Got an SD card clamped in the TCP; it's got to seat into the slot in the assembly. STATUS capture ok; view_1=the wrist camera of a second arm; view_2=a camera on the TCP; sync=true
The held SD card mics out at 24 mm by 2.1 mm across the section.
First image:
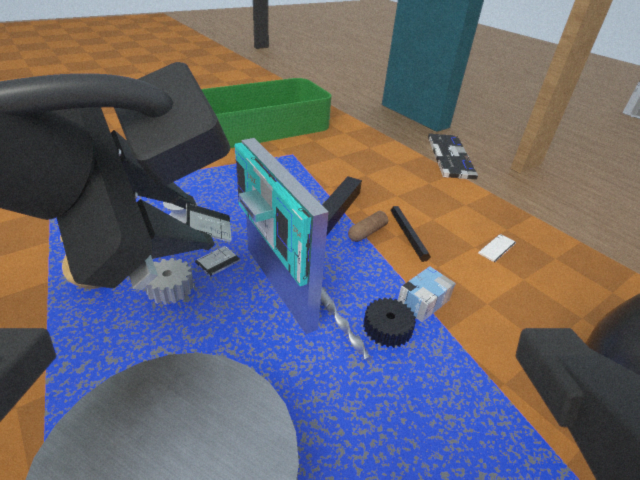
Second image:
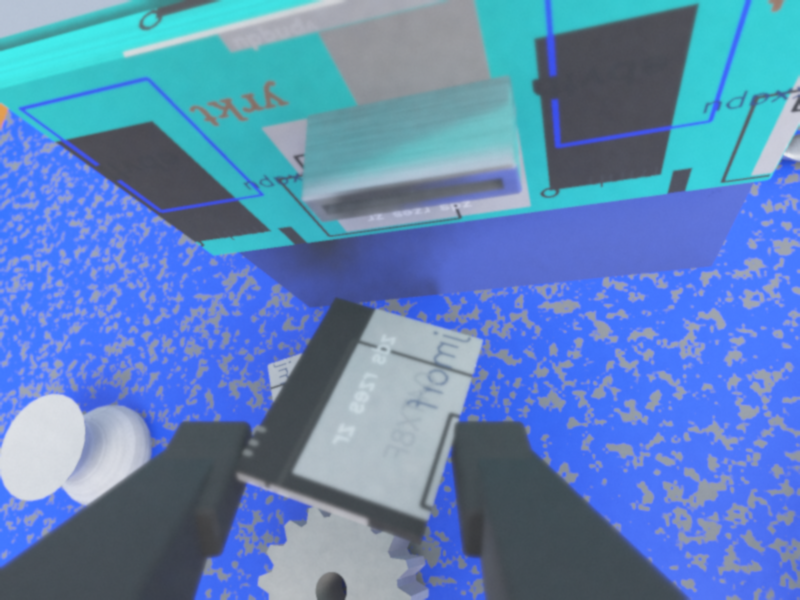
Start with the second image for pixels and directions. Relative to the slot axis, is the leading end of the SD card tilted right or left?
Right
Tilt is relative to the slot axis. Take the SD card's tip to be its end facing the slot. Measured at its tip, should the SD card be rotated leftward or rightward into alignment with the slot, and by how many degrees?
Leftward, 18°
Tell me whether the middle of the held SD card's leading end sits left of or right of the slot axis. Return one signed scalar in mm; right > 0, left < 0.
-0.4
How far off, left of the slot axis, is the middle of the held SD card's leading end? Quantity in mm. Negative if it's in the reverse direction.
0.4
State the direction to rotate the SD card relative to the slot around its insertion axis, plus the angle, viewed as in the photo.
counterclockwise, 17°
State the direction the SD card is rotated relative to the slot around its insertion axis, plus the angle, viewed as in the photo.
clockwise, 17°
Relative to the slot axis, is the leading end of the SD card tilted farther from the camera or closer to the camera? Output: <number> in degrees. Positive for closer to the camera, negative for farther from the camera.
-25
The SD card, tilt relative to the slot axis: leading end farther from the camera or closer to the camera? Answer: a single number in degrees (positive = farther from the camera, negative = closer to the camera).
25
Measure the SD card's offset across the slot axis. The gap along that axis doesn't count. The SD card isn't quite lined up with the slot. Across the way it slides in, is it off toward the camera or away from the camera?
away
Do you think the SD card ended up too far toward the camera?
No
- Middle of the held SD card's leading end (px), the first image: (230, 228)
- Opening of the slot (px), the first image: (246, 207)
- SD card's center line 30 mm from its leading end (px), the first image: (189, 217)
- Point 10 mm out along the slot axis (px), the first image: (232, 211)
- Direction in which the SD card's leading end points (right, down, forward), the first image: [0.81, 0.24, 0.54]
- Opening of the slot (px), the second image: (410, 197)
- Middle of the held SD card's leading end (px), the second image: (407, 321)
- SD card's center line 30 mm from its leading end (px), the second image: (331, 492)
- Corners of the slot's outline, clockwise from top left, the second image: (320, 205), (502, 177), (504, 188), (328, 215)
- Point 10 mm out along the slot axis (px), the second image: (410, 266)
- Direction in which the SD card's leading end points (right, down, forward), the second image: [0.31, -0.66, 0.68]
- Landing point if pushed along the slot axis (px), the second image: (407, 256)
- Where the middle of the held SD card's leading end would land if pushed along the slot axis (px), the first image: (244, 224)
